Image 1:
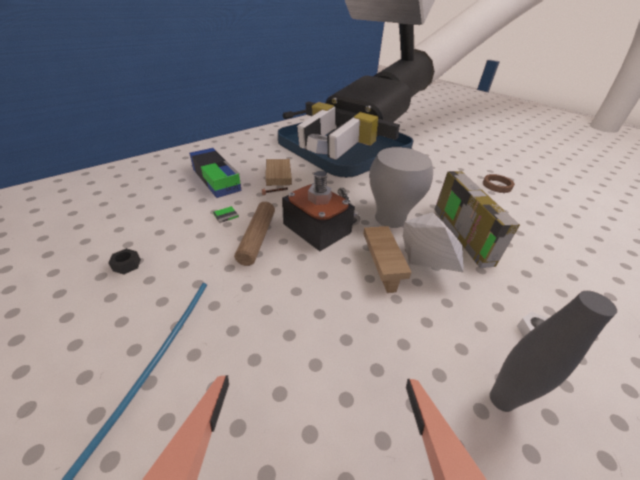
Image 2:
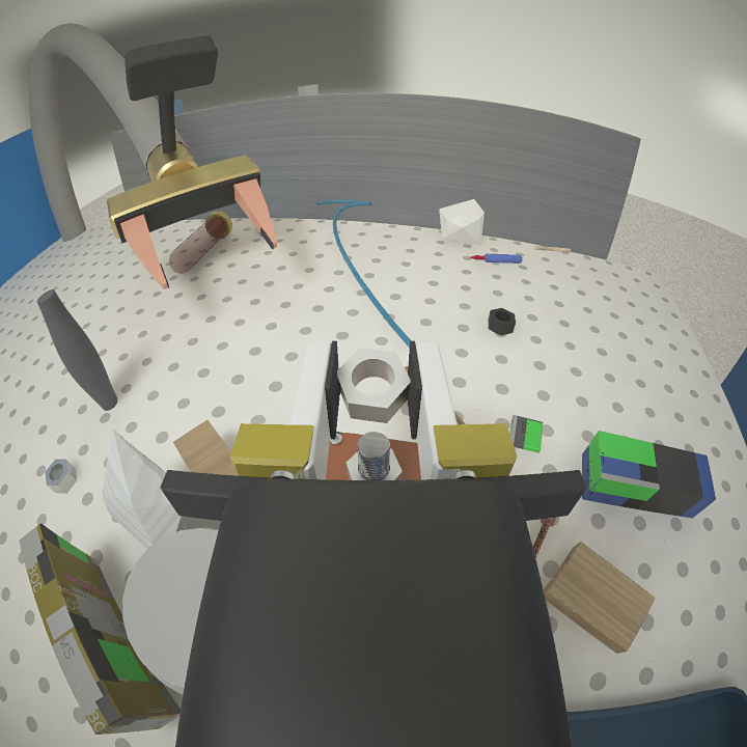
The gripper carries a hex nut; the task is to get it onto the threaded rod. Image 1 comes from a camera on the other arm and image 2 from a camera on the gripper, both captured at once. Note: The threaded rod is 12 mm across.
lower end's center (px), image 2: (373, 393)
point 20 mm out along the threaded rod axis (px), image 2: (373, 408)
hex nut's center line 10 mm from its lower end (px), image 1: (321, 137)
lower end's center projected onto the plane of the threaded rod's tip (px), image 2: (374, 435)
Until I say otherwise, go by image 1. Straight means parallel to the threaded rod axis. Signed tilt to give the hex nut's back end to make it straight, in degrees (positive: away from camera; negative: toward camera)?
-9°
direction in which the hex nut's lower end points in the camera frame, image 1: [-0.16, 0.85, 0.51]
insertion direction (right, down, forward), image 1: [-0.04, 0.76, 0.64]
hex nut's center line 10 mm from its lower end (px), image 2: (373, 376)
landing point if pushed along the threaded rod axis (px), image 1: (318, 175)
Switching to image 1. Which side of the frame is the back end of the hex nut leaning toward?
Right
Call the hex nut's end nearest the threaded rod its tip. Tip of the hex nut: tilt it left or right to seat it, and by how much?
Right by 7°
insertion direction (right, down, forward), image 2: [0.01, 0.70, 0.72]
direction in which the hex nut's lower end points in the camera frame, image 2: [0.02, 0.54, 0.84]
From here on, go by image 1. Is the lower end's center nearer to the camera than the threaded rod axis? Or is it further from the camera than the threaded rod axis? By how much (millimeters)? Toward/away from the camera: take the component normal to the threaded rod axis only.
nearer, 2.9 mm
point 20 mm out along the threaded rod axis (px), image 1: (321, 152)
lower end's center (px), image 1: (319, 150)
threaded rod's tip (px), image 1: (320, 173)
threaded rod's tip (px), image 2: (373, 444)
